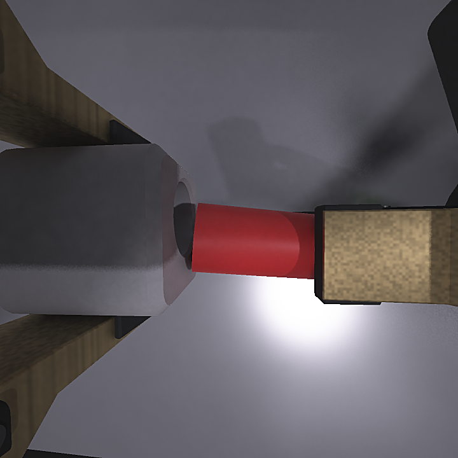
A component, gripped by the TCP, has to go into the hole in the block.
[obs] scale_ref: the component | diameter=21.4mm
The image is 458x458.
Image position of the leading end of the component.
x=195, y=237
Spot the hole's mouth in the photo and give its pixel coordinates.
x=186, y=218
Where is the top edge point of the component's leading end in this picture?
x=198, y=202
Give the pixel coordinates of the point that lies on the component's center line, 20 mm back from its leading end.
x=258, y=242
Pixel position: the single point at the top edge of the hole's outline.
x=186, y=182
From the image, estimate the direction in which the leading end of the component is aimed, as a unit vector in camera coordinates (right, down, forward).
[-0.99, -0.09, -0.11]
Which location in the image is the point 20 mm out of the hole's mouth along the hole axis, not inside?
x=253, y=217
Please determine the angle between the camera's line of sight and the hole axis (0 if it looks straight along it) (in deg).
74.6
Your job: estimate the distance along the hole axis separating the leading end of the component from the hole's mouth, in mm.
2.2
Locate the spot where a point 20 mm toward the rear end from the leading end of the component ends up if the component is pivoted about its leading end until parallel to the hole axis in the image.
x=260, y=236
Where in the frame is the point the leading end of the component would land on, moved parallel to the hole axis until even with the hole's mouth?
x=188, y=237
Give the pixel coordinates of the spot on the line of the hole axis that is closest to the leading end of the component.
x=193, y=218
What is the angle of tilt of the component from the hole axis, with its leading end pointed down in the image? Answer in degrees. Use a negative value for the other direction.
-5.5
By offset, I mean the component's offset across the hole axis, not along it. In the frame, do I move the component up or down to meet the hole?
up
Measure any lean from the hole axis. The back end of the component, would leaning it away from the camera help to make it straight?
No
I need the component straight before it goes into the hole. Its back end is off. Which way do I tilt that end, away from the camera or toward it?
Toward the camera.
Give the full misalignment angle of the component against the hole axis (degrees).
11.0
